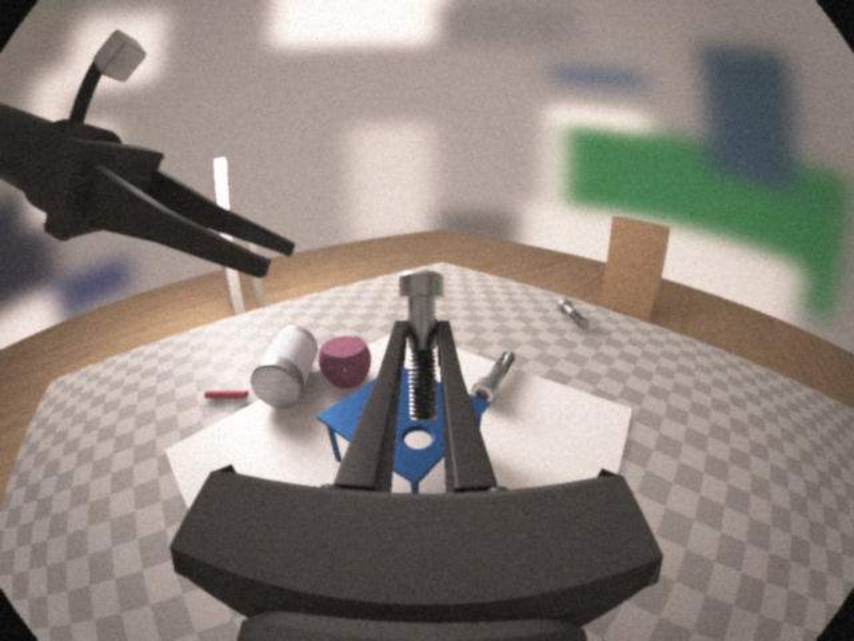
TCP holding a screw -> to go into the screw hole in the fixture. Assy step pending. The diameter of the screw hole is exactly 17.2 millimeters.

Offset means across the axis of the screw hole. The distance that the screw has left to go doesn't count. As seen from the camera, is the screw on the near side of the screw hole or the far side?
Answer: near
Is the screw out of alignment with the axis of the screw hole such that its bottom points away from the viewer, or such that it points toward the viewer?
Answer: toward
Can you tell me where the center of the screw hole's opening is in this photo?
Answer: x=418, y=436
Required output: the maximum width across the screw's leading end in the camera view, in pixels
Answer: 26 px
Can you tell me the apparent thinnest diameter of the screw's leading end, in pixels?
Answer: 7 px
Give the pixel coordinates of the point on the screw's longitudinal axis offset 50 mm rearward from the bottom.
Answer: x=422, y=329
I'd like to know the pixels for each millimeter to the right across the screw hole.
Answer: 1.6
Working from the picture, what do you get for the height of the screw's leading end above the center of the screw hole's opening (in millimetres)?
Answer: 21.5 mm
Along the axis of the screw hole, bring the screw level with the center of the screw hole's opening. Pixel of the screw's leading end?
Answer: x=423, y=443
